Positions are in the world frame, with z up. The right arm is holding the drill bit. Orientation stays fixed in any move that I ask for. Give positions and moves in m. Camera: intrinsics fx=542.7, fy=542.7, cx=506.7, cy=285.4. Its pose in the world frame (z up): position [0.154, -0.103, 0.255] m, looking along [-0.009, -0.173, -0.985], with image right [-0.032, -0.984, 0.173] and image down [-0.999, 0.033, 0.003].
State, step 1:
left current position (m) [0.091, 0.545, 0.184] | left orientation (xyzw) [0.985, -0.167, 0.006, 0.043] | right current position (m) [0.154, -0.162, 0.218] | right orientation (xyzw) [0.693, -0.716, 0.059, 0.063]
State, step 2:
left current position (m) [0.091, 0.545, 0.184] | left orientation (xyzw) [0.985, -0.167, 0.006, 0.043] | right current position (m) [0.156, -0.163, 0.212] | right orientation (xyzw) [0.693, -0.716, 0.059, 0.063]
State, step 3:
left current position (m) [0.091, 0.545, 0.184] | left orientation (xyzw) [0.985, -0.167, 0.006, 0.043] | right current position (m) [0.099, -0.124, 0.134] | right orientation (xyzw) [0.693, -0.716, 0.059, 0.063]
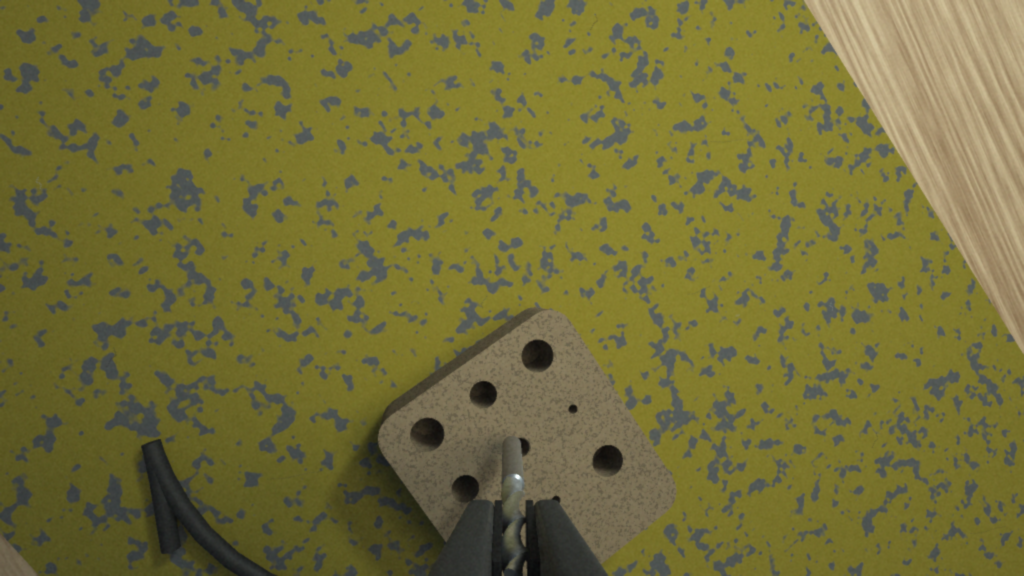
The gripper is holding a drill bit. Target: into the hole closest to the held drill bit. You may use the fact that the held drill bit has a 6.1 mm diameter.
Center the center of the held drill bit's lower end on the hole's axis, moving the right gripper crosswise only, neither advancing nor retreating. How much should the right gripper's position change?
[-0.004, -0.004, 0.000]
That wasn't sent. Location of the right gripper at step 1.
[0.154, -0.162, 0.218]
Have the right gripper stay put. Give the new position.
[0.099, -0.124, 0.134]
